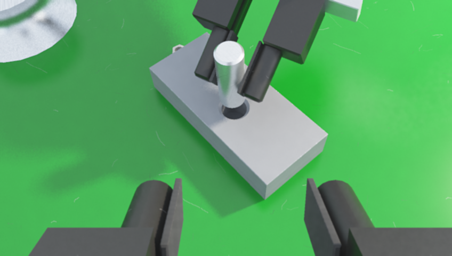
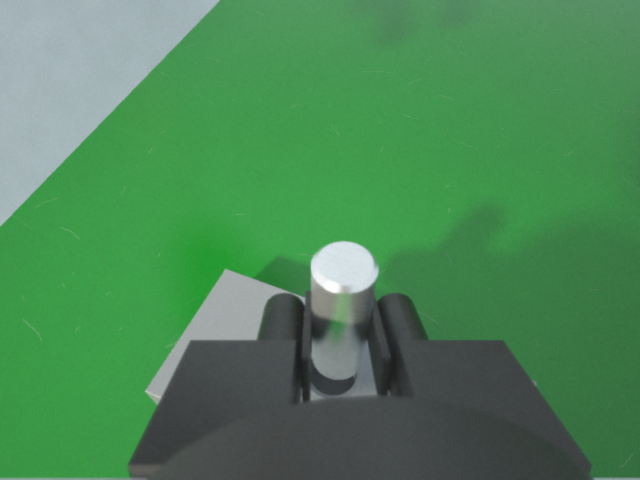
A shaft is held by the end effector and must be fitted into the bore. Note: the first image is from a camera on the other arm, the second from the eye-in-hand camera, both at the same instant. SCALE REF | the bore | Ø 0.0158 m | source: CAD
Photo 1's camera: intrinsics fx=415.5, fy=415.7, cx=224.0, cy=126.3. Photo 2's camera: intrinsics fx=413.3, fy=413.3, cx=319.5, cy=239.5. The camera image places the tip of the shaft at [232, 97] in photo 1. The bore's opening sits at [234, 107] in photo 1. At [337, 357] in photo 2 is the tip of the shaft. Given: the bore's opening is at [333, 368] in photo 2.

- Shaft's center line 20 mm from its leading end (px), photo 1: [230, 78]
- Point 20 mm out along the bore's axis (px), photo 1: [233, 86]
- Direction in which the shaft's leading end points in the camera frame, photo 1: [0.06, 0.46, 0.88]
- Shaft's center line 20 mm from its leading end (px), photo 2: [340, 321]
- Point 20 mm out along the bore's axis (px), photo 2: [336, 342]
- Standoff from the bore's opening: 9 mm
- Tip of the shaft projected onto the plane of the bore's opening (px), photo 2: [335, 368]
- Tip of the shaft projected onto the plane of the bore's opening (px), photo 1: [232, 106]

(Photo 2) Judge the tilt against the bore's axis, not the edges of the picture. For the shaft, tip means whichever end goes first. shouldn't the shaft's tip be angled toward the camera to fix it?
no

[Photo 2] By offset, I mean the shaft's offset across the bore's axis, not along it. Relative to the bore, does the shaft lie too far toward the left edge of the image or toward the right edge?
It lies too far toward the right edge.

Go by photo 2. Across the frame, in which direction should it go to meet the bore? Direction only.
left

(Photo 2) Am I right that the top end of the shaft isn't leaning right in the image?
Yes

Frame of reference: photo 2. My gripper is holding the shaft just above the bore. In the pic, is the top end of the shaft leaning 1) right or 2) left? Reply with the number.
2

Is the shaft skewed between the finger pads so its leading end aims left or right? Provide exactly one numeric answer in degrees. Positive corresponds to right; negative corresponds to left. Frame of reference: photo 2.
-0.4
